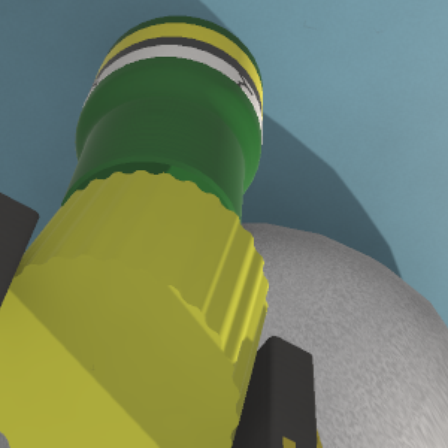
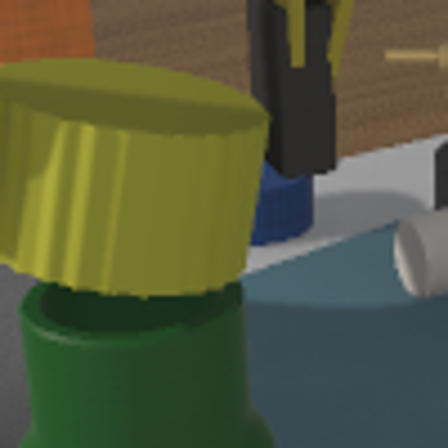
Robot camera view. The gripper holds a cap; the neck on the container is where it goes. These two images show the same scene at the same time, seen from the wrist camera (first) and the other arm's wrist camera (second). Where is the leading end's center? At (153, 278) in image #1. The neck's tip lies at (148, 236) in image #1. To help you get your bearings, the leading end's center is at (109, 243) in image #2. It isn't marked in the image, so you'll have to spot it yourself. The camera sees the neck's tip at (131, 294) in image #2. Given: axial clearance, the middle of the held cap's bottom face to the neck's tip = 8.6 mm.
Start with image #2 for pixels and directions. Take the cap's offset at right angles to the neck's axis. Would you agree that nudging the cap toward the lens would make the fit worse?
Yes
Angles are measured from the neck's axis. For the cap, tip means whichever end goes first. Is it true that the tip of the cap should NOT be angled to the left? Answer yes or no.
yes
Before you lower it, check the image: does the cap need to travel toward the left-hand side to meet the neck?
No
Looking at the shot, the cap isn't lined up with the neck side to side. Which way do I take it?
Right
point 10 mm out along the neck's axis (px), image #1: (138, 279)
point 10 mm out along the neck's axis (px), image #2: (125, 231)
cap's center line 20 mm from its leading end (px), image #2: (127, 110)
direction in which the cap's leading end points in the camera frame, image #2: [-0.14, 0.93, 0.34]
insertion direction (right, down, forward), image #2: [0.07, 0.92, 0.38]
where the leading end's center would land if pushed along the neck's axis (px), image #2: (115, 298)
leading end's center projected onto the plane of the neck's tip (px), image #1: (161, 241)
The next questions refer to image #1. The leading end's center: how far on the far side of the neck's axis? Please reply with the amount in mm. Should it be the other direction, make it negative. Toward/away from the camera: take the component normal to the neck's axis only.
1
